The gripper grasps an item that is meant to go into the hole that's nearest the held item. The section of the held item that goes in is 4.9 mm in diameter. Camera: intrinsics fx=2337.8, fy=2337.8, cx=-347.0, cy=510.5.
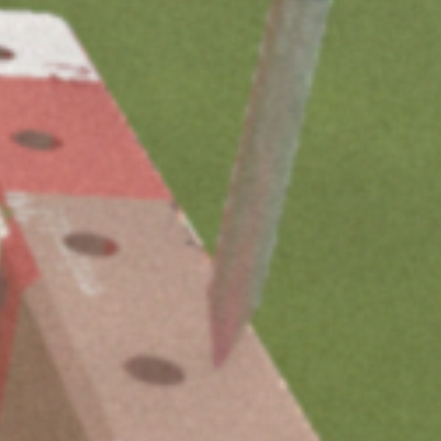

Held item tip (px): [217, 367]
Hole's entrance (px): [154, 370]
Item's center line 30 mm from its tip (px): [287, 60]
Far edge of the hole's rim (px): [157, 357]
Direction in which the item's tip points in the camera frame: [-0.09, 0.87, 0.49]
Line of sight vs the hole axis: 64°
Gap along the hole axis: 0 mm
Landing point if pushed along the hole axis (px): [217, 369]
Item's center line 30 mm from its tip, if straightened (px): [289, 65]
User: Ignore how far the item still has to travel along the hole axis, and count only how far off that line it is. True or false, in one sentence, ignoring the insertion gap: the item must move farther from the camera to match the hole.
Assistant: False, it must not move farther from the camera.
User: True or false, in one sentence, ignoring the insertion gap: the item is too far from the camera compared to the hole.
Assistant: True, it is too far from the camera.
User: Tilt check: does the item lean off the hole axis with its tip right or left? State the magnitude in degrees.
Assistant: Right, 1°
